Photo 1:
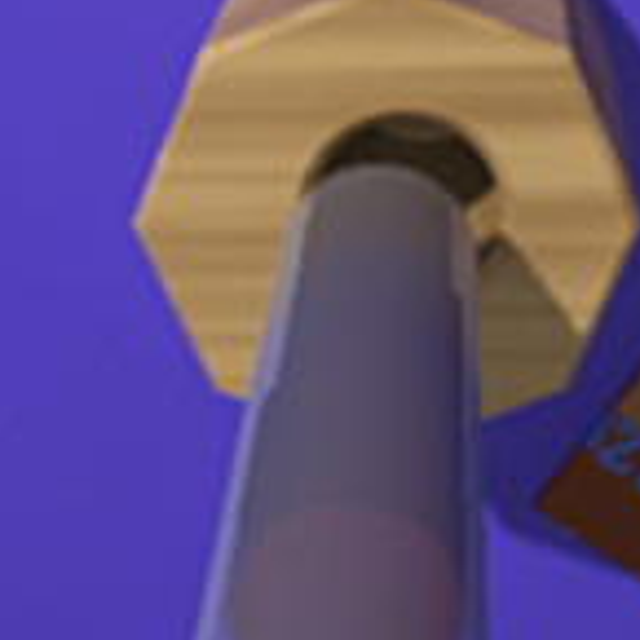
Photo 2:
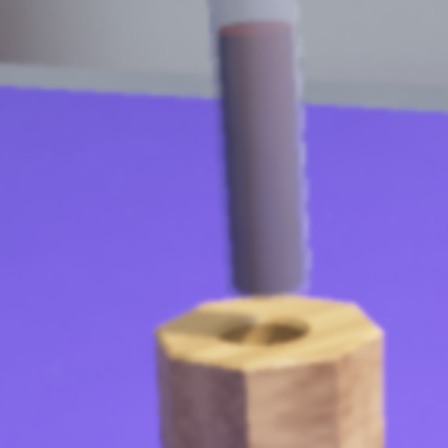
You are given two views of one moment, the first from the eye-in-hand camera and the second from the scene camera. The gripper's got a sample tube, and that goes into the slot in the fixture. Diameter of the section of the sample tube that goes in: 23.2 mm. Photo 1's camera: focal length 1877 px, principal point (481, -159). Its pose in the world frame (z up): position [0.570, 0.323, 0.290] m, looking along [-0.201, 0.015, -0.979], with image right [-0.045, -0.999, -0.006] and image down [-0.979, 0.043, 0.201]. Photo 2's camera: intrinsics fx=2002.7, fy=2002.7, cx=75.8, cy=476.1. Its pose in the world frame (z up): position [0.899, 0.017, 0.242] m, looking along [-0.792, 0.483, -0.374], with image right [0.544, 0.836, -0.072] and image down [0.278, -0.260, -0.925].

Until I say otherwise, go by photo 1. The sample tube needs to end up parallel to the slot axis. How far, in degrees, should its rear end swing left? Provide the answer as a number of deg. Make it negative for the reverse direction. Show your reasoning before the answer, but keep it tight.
Tip at (379, 253)
50 mm back along its center line: (358, 474)
If it were straight, that would be at (347, 476)
The difference has a component of 10.7 px right
At about 10.73 px/mm, that's 10.7 / 10.73 = 1.0 mm
Its rear end leans asin(1.0 / 50) = 1° that way, so its tip points left
So: 1

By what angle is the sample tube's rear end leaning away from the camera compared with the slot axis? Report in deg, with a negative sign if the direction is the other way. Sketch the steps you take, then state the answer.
Tip at (379, 253)
50 mm back along its center line: (358, 474)
If it were straight, that would be at (347, 476)
The difference has a component of 3.2 px toward the camera
At about 9.77 px/mm, that's 3.2 / 9.77 = 0.3 mm
Its rear end leans asin(0.3 / 50) = 0° that way
So: 0

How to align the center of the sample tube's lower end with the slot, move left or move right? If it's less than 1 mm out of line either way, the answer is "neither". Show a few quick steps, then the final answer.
Tip at (379, 253), slot at (406, 214)
Gap along the axis ≈ 11.2 mm
Pushed straight in, it lands at (384, 215)
Its miss has a component of 21.7 px left
Scale that way ≈ 7.99 px/mm
Offset = 21.7 / 7.99 = 2.7 mm
So: Right
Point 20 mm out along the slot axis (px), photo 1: (398, 284)
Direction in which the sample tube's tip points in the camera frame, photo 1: [-0.01, -0.20, 0.98]
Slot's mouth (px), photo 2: (261, 330)
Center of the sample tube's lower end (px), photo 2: (268, 289)
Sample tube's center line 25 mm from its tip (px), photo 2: (263, 201)
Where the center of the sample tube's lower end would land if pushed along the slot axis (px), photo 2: (269, 328)

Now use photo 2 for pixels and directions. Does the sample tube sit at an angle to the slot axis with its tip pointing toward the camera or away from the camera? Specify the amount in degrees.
Away, 1°
